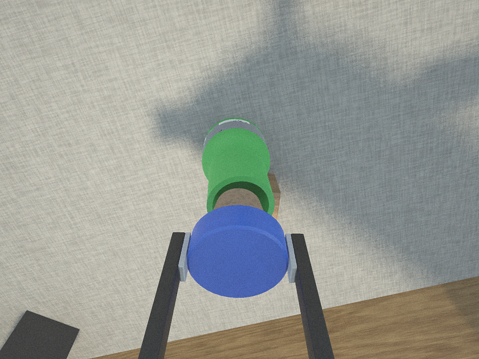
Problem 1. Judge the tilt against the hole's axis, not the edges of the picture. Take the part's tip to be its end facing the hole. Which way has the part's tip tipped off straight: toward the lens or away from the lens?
Toward the lens, by 4°.

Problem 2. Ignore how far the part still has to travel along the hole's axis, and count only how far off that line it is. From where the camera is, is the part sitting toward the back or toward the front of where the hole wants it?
front

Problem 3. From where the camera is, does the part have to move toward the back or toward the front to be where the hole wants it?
back

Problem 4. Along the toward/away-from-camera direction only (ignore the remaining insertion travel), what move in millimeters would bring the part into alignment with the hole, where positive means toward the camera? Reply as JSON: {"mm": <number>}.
{"mm": -3.0}

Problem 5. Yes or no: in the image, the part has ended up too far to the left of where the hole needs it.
Yes

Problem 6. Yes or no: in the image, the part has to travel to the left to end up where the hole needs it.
No

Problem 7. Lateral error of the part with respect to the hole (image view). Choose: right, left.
Left

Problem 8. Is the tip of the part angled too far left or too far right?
Too far right
